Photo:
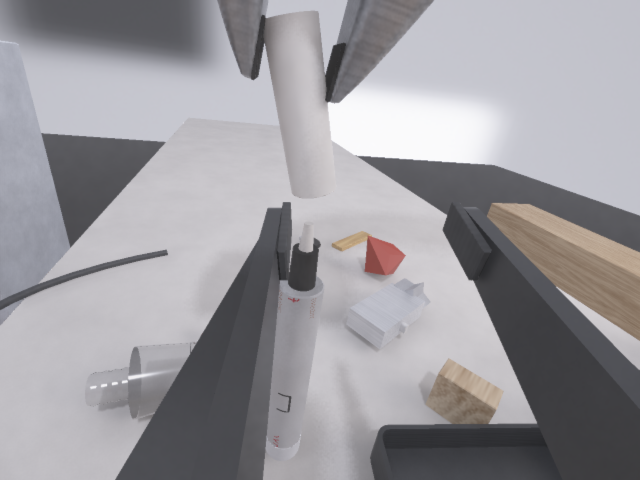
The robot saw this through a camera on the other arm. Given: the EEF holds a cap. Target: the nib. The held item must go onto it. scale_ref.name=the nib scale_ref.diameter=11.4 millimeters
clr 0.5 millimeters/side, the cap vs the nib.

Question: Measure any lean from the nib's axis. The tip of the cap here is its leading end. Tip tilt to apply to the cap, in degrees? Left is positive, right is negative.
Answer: +14.1°
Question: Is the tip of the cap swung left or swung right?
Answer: It's swung right.
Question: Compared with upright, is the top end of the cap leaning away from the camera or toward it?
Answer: toward
